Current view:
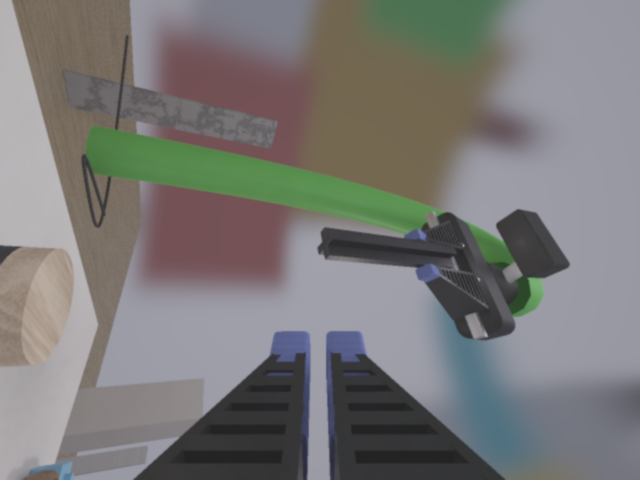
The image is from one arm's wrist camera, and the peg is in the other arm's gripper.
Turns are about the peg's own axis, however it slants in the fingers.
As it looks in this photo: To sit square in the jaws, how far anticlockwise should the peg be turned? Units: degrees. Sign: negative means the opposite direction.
1

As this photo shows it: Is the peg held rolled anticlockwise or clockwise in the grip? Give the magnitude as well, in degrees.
Clockwise, 1°
